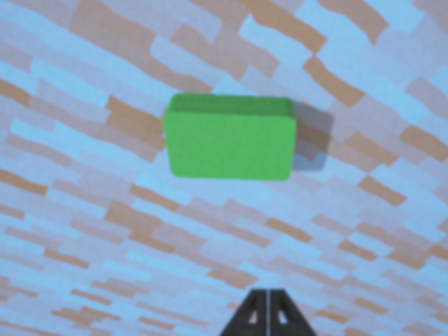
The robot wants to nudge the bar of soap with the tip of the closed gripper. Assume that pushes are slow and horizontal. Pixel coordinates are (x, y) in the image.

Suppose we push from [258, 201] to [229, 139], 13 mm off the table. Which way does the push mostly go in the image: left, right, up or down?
up

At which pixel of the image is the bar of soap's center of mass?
[231, 138]

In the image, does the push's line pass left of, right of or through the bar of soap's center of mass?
Through it

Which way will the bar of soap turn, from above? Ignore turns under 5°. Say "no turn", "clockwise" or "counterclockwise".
no turn
